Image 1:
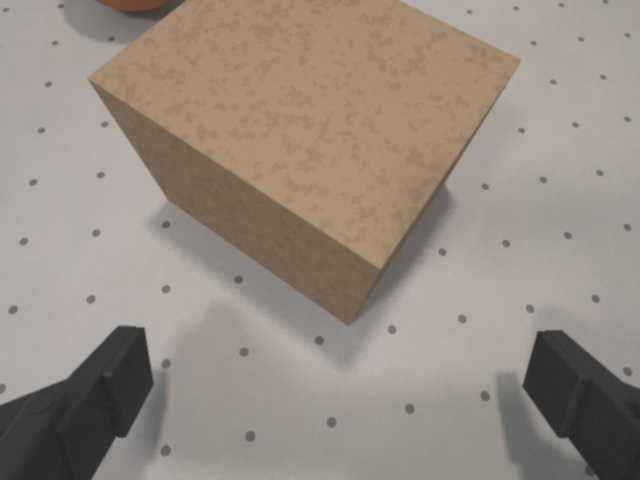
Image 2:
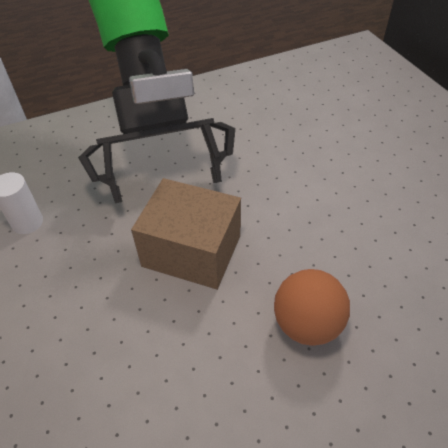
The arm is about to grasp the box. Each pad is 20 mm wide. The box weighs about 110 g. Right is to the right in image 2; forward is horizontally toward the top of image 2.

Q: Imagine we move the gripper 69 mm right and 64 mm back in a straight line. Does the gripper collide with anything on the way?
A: Yes.
